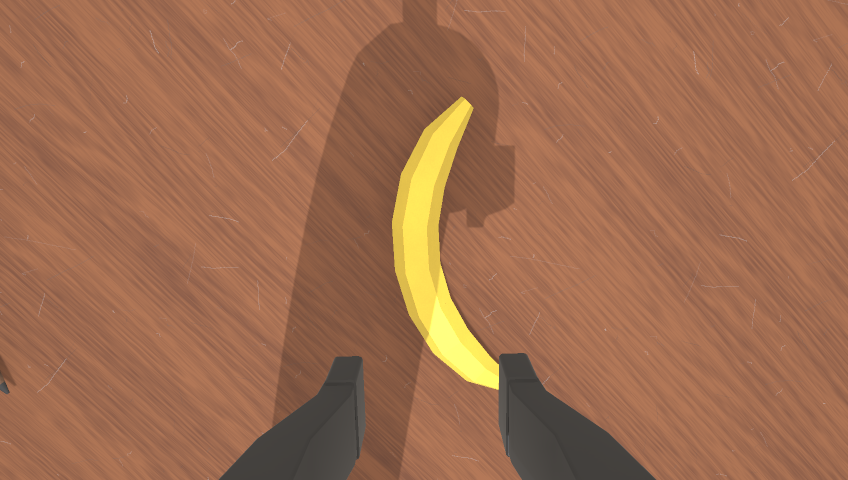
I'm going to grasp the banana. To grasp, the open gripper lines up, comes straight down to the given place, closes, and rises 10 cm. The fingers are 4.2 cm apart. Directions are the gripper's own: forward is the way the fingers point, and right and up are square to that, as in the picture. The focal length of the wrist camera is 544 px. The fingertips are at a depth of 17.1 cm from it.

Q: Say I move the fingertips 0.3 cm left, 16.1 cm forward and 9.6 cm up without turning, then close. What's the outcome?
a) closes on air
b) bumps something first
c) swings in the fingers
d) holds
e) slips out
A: b

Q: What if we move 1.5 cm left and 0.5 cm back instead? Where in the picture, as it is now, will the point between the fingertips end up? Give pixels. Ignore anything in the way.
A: (383, 400)

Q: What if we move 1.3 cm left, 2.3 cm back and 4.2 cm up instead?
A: (378, 280)
